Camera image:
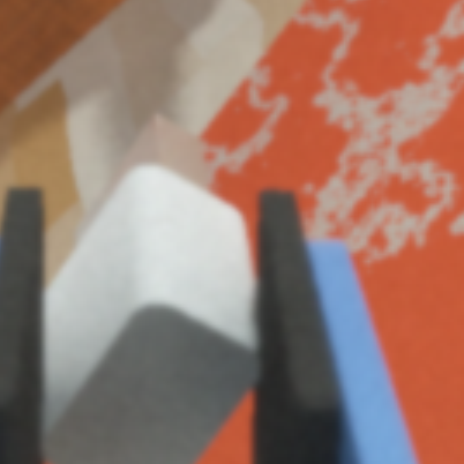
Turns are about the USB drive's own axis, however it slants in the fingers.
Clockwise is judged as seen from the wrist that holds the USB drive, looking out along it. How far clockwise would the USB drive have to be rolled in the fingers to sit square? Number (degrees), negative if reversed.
-32
